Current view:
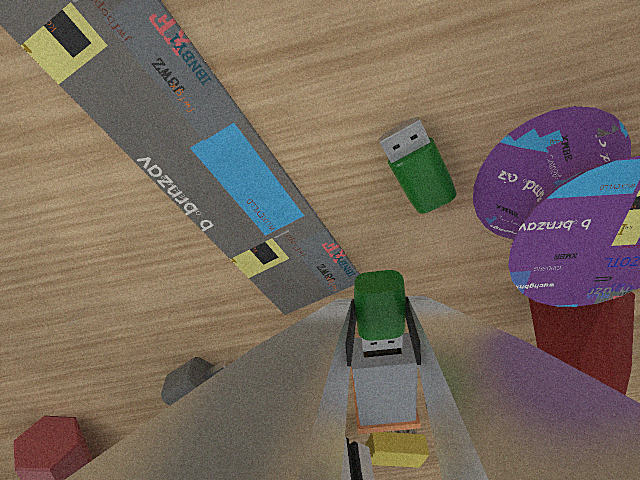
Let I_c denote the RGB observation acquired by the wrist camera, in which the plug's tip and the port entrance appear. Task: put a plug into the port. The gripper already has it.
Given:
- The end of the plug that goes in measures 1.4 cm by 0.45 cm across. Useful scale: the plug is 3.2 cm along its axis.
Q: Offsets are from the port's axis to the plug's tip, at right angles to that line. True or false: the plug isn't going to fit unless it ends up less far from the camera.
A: False
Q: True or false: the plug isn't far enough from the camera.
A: True
